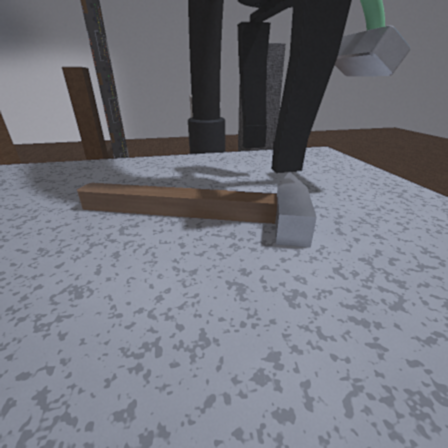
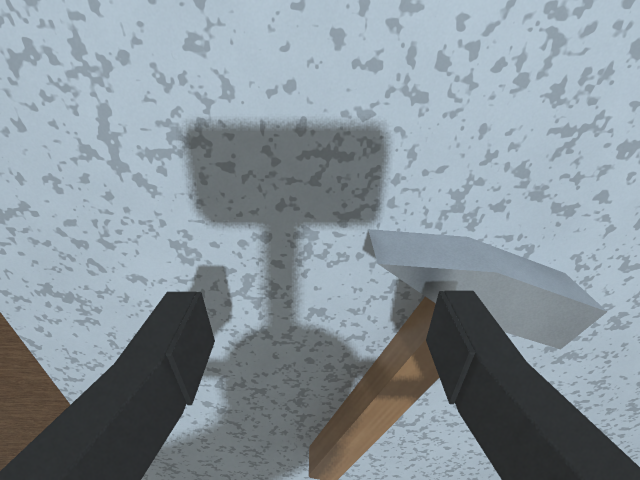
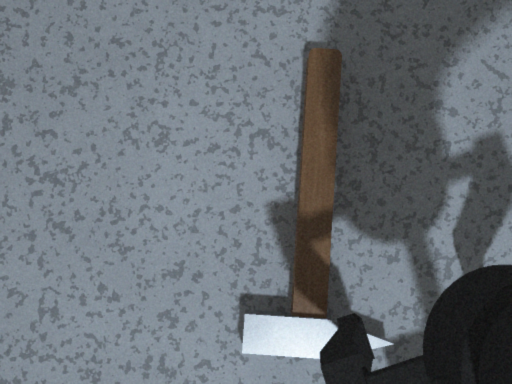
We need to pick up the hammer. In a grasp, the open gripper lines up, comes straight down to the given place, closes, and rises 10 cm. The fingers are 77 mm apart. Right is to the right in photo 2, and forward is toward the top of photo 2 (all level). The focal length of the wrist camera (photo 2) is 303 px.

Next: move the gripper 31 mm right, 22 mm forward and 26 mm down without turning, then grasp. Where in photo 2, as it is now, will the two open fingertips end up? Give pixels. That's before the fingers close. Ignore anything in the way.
[300, 224] and [503, 223]

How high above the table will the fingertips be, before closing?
8 mm

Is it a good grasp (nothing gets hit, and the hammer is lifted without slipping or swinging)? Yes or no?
No

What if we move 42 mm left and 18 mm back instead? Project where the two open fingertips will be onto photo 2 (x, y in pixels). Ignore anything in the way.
[106, 350] and [310, 350]

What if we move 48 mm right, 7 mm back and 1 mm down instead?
[346, 328] and [560, 327]

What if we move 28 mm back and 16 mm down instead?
[232, 336] and [407, 335]

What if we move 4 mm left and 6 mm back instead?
[200, 328] and [417, 327]

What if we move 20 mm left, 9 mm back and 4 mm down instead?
[163, 324] and [369, 324]

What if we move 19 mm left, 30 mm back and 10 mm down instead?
[186, 351] and [366, 350]
